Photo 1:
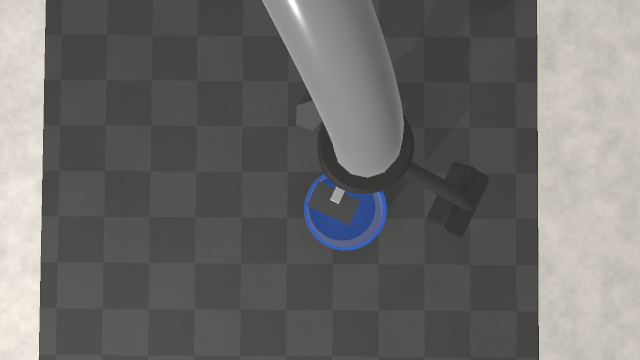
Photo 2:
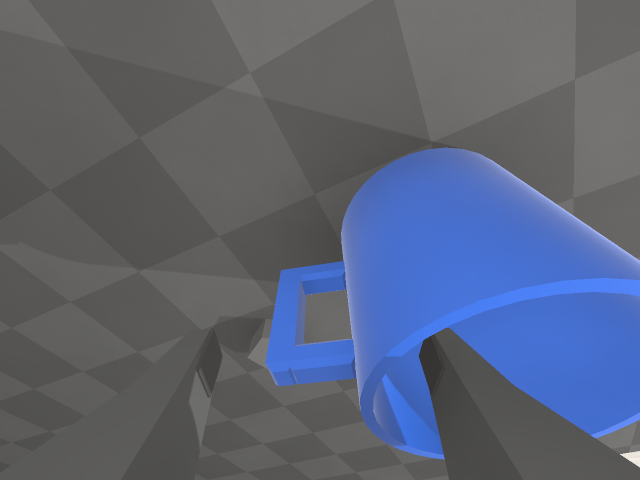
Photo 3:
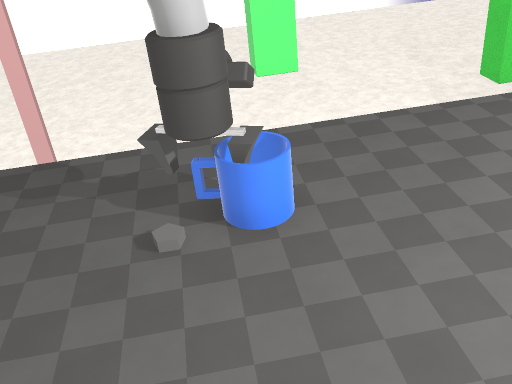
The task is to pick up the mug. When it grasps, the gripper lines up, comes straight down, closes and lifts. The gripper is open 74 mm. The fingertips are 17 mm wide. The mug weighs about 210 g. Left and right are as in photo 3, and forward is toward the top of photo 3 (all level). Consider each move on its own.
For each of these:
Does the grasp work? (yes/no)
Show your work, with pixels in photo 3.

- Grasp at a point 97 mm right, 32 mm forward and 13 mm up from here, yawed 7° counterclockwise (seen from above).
Open fingertips: [259, 143] and [324, 142]
Their height above the table: 65 mm
Way in: a finger hits the mug at [258, 132].
Answer: no

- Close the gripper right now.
Open fingertips: [176, 171] and [238, 174]
Their height above the table: 52 mm
Way in: clear.
The fingers overlap it by 27 mm from their tips.
Width at the pads: 39 mm
Once gripped, the pads press on it head-on.
Weight: about 210 g
Center of mass: [250, 184], 45 mm horizontally from the middle of where it's gripped
The pads can hold that.
Answer: yes

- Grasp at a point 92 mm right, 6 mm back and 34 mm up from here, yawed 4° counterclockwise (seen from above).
Open fingertips: [253, 140] and [323, 140]
Their height above the table: 86 mm
Way in: clear.
Between the pads: nothing. They close 7 mm short of it.
Answer: no
